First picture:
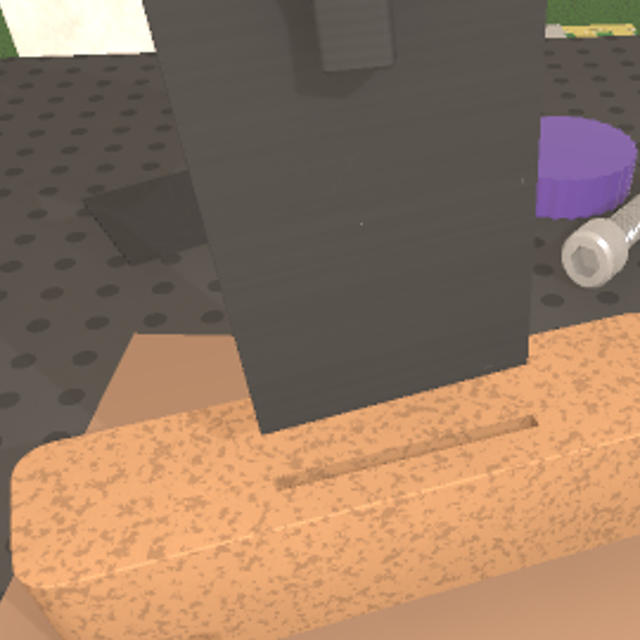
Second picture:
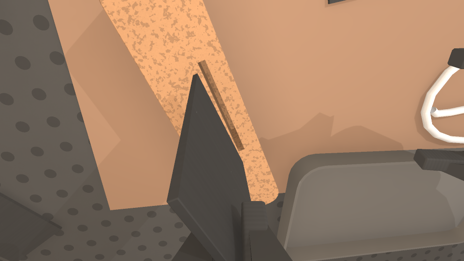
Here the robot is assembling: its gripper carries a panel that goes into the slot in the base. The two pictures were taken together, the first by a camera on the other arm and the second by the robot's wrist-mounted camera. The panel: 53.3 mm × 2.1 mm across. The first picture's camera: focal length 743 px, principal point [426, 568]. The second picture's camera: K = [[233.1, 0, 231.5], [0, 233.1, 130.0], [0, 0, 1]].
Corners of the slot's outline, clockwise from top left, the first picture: [272, 478], [532, 414], [539, 425], [276, 491]
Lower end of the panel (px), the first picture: [397, 396]
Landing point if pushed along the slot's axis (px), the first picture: [400, 441]
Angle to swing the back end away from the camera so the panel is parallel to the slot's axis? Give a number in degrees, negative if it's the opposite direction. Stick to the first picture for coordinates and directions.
-4
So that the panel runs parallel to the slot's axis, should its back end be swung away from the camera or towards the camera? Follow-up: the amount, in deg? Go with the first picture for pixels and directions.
Towards, 4 degrees
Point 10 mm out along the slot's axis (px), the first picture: [408, 411]
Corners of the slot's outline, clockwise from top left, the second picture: [197, 62], [204, 59], [244, 149], [238, 151]
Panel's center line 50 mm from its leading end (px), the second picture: [228, 200]
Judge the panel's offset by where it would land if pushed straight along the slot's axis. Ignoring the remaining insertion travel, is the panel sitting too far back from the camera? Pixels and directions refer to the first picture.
Yes.
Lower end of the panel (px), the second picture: [220, 123]
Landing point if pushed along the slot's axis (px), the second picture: [218, 114]
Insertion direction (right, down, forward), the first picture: [0.01, 0.61, 0.79]
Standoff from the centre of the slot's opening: 11.5 mm
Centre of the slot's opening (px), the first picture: [410, 451]
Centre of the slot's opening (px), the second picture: [223, 110]
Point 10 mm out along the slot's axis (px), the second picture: [225, 117]
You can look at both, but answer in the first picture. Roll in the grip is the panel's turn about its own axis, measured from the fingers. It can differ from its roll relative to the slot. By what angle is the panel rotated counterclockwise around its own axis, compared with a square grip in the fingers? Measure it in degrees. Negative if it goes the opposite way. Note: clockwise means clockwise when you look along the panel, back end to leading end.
23
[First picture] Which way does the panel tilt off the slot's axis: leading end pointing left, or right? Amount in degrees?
Right, 2 degrees
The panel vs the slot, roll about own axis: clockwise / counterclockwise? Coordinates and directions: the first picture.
Counterclockwise
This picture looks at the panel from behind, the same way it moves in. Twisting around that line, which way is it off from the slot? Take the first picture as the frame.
Counterclockwise.
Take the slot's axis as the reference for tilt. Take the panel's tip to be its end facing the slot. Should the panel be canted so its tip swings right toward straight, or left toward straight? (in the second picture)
Left
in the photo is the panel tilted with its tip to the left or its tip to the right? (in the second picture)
right
